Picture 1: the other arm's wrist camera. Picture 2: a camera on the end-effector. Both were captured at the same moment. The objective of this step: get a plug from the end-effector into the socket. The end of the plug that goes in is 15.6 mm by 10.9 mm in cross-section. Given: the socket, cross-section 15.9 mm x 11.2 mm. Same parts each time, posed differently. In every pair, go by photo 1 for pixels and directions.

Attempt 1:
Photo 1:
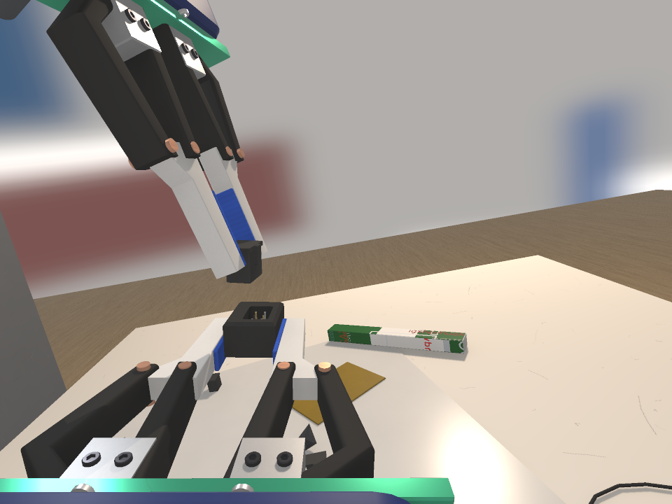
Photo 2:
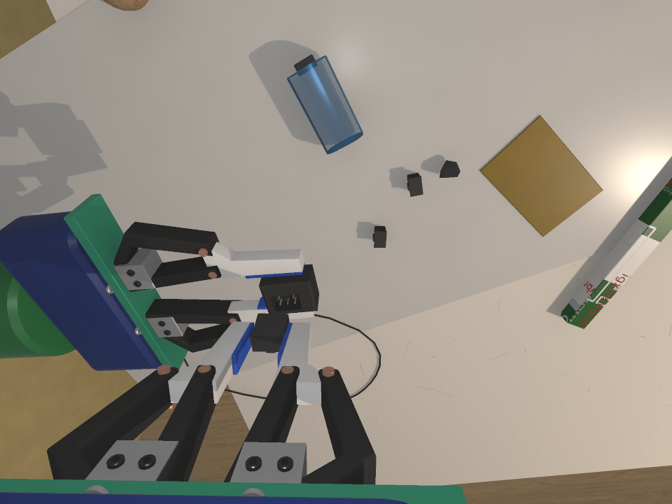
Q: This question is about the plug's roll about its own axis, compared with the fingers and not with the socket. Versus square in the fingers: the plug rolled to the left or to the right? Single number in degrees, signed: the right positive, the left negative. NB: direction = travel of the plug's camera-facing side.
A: 0
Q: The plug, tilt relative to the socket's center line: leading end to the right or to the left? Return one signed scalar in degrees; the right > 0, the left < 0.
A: 0
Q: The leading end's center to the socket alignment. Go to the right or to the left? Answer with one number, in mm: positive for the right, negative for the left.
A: 5
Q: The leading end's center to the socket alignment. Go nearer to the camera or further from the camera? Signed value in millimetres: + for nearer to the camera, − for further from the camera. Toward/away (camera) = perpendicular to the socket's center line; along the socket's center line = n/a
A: -2
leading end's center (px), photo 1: (245, 278)
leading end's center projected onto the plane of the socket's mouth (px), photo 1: (246, 314)

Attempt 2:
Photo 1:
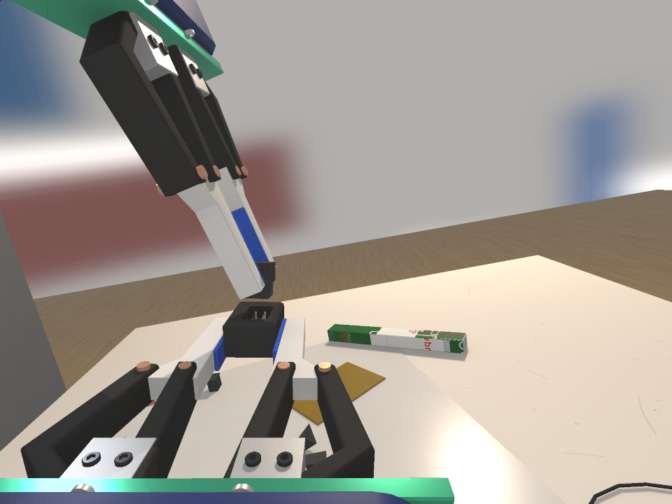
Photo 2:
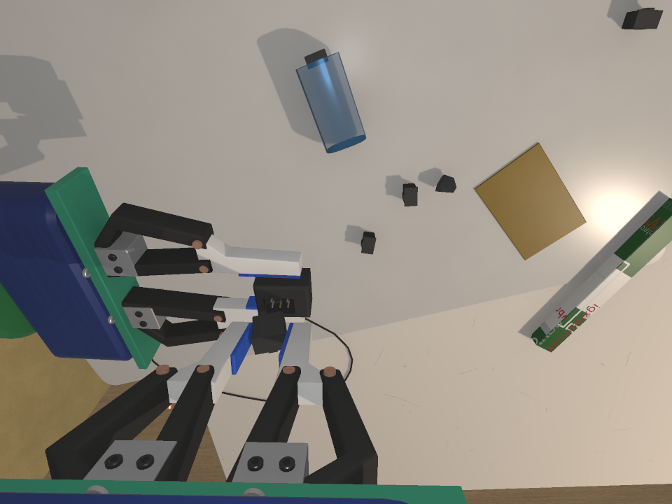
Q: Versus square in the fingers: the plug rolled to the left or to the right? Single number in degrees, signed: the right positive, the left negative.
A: 3
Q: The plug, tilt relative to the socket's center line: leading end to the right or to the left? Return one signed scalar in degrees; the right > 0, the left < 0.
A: -3
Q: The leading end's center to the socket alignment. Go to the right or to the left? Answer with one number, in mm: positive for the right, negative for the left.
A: 0
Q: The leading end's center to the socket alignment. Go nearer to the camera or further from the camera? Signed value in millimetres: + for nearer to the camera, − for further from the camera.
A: -4
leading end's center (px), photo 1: (258, 296)
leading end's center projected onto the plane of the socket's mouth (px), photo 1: (259, 315)

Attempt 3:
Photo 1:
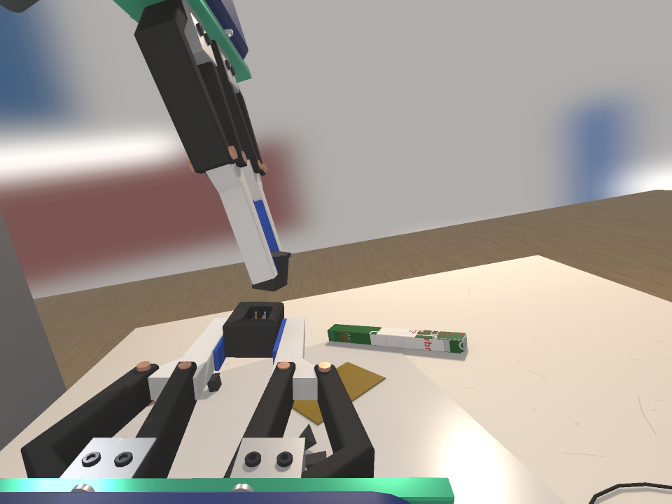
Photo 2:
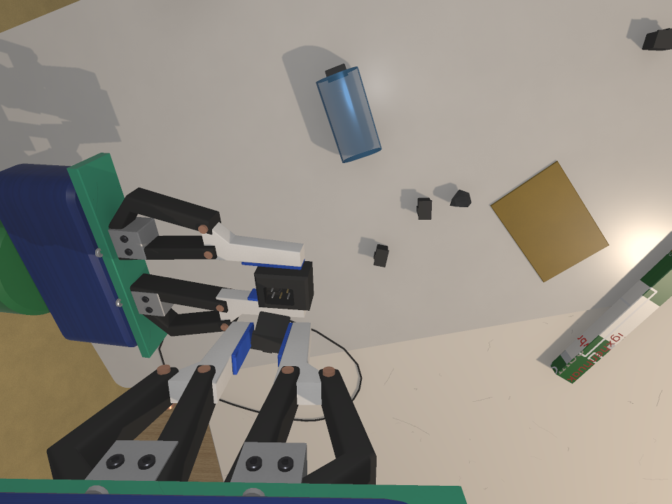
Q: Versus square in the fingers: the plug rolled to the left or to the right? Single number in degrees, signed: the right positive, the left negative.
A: -14
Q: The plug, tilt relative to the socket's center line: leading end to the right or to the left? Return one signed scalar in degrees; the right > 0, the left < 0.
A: -5
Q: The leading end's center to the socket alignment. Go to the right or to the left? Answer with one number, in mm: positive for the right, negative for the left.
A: -6
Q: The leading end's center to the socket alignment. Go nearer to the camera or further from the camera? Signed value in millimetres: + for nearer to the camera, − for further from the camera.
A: -1
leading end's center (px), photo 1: (270, 286)
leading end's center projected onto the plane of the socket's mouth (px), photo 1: (270, 312)

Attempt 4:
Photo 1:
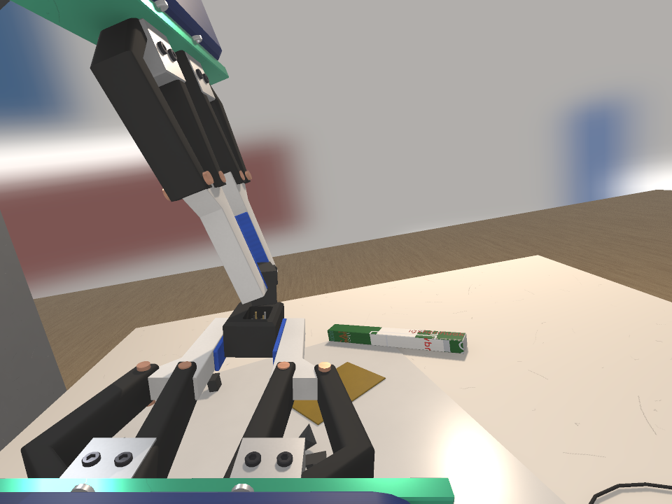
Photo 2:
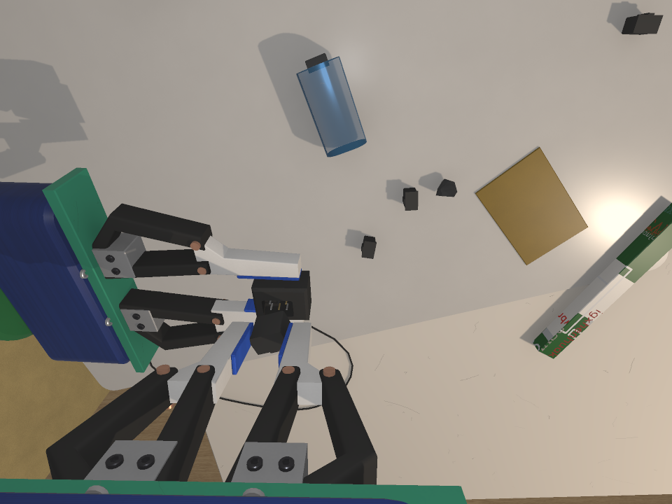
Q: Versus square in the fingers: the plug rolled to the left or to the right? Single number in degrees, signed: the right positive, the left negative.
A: 19
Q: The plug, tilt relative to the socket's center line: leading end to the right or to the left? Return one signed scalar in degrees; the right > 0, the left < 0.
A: 1
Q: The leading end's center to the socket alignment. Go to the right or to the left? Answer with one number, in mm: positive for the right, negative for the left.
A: -2
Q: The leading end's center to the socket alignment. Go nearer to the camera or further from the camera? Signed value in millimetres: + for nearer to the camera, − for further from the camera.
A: -2
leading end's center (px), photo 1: (262, 299)
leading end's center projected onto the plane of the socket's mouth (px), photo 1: (262, 313)
